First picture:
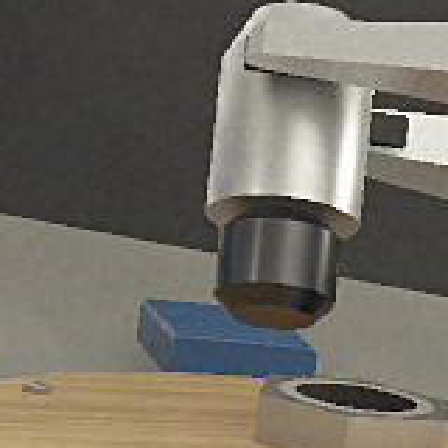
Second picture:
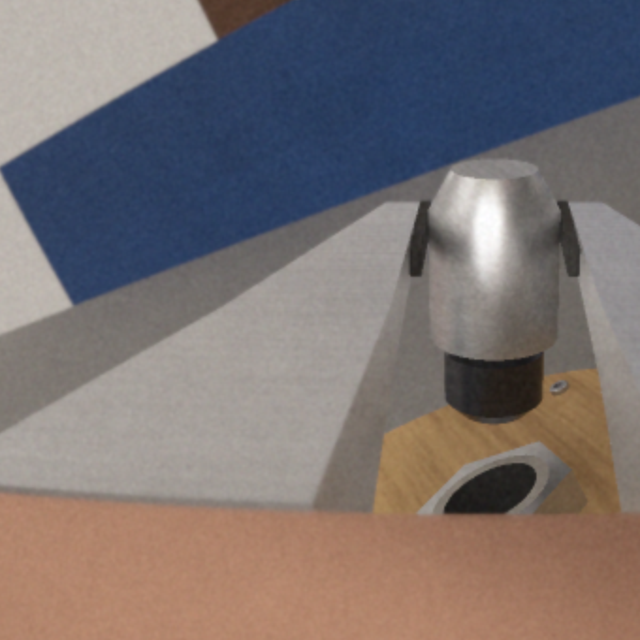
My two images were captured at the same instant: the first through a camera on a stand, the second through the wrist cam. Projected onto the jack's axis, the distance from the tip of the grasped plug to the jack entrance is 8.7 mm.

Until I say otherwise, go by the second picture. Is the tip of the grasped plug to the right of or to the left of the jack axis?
right
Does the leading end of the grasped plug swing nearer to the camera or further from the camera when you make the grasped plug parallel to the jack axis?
nearer
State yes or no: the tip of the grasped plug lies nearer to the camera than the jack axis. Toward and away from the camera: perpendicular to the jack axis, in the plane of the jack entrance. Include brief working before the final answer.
The second picture: leading end at (493, 408), jack at (489, 494)
The first picture: leading end at (272, 317), jack at (356, 397)
Let g be the gap along the axis, d the offset away from the second picture's camera, and s the offset to the right in the second picture
s ≈ 7.5 mm
In the second picture it looks 12.8 mm out along the axis: 0.89 g + 0.46 d - 0.01 s = 12.8
In the first picture it looks -13.1 mm across the axis (right is positive): -0.93 d - 0.36 s = -13.1
Solving: g = 8.7 mm, d = 11.2 mm
Answer: no
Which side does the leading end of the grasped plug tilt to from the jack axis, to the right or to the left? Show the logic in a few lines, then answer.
Leading end at (493, 408)
30 mm back along its center line: (494, 243)
If it were straight, that would be at (416, 259)
The difference has a component of 75.0 px to the right
At about 6.1 px/mm, that's 75.0 / 6.1 = 12.3 mm
Its top leans asin(12.3 / 30) = 24° that way, so its leading end points to the left
Answer: left
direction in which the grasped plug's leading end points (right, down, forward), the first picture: [-0.10, 0.99, -0.09]
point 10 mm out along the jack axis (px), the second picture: (463, 446)
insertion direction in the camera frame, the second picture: [0.42, 0.87, 0.25]
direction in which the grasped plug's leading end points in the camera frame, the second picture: [0.00, 0.96, 0.29]
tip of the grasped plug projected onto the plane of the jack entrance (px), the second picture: (514, 448)
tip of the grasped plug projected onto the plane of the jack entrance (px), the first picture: (263, 379)
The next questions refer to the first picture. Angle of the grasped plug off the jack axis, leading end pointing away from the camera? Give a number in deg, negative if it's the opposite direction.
-25
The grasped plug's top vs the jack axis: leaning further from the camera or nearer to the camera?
further
